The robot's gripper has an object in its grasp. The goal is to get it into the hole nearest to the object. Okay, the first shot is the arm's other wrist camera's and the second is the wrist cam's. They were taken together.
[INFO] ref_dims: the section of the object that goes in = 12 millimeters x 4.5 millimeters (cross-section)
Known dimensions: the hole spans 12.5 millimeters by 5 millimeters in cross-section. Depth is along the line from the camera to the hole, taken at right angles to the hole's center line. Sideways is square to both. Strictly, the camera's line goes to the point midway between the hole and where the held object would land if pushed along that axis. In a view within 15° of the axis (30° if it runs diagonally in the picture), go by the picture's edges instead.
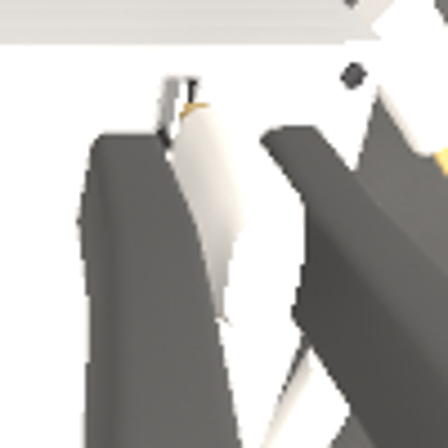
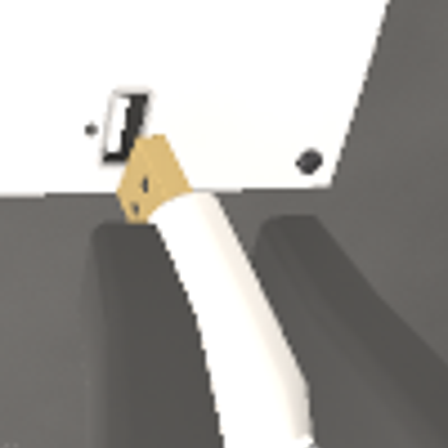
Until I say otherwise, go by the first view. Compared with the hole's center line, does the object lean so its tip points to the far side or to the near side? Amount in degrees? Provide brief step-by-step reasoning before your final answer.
Tip at (191, 141)
30 mm back along its center line: (233, 216)
If it were straight, that would be at (263, 265)
The difference has a component of 49.8 px to the near side
At about 5.74 px/mm, that's 49.8 / 5.74 = 8.7 mm
Its tail end leans asin(8.7 / 30) = 17° that way, so its tip points to the far side
Answer: 17° to the far side
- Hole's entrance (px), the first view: (175, 114)
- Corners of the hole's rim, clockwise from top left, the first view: (166, 79), (197, 78), (183, 148), (154, 149)
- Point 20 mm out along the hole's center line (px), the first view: (217, 186)
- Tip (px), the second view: (139, 162)
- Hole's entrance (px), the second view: (125, 129)
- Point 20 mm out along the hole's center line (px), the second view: (161, 217)
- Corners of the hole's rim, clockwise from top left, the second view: (115, 93), (149, 93), (134, 163), (102, 163)
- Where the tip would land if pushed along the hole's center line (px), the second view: (125, 129)
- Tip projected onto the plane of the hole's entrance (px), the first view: (175, 114)
